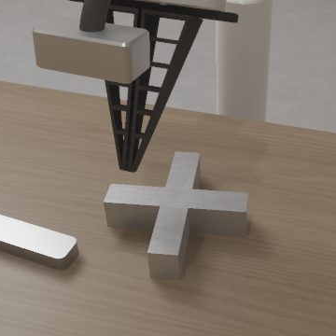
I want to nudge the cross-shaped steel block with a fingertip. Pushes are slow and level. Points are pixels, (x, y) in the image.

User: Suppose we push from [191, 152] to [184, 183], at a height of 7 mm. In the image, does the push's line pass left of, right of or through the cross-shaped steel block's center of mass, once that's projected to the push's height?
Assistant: Through it

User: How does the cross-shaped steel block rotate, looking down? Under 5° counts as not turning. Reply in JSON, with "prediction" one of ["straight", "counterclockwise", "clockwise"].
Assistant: {"prediction": "straight"}
